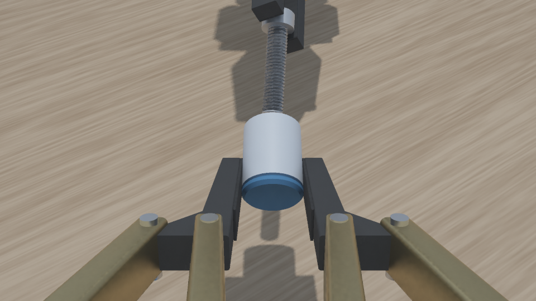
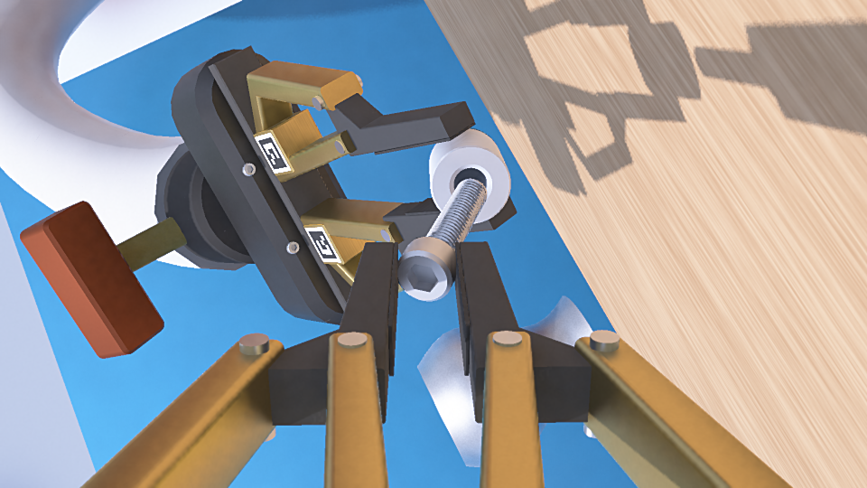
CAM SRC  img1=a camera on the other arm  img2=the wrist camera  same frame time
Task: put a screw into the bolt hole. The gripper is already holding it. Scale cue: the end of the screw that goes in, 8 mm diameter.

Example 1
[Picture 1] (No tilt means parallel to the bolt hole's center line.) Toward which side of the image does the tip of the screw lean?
Left
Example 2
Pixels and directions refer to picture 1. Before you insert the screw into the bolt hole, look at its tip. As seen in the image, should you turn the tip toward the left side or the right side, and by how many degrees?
The right side, 4 degrees
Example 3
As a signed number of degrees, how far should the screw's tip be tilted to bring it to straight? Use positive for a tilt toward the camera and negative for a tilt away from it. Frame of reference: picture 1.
+22°
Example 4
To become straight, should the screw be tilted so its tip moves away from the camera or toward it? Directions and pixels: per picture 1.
It should be tilted so its tip moves toward the camera.
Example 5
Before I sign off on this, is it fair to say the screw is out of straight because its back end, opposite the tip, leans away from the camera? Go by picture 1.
No
